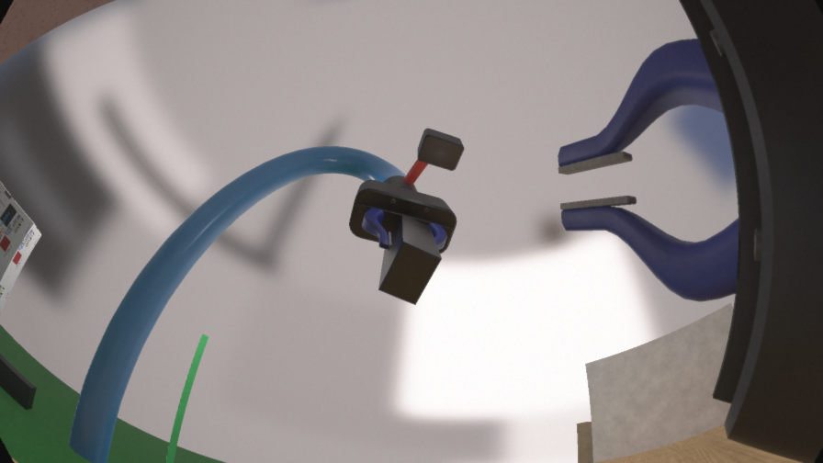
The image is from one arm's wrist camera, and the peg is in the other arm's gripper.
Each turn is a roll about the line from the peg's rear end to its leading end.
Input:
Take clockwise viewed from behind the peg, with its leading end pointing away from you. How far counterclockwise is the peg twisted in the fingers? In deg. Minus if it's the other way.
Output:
10
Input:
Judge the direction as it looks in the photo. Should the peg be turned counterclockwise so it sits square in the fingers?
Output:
Yes
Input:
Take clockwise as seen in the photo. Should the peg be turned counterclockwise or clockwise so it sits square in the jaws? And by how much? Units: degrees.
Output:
Counterclockwise, 10°
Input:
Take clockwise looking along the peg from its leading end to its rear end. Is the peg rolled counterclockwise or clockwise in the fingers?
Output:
Clockwise
